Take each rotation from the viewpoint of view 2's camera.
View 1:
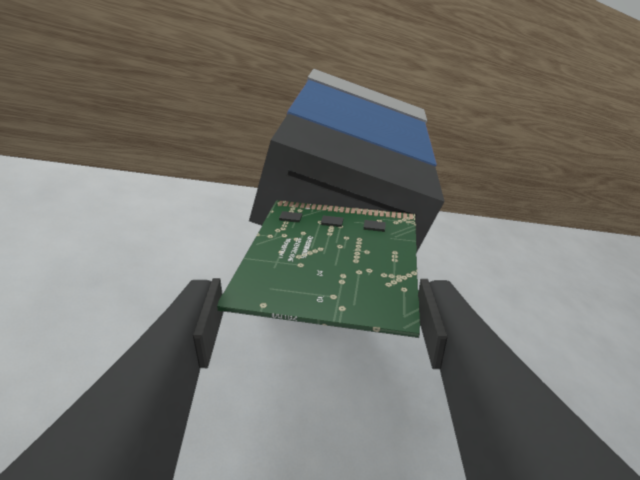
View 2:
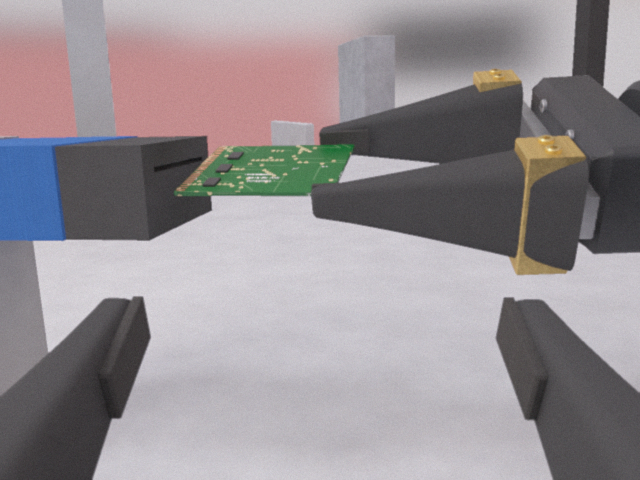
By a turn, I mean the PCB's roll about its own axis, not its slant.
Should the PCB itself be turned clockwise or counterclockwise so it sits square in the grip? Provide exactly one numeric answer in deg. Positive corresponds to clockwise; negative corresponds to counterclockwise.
-1.8
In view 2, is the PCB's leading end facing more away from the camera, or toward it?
away
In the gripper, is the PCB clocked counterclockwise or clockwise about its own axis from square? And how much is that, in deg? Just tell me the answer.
clockwise, 1.8°
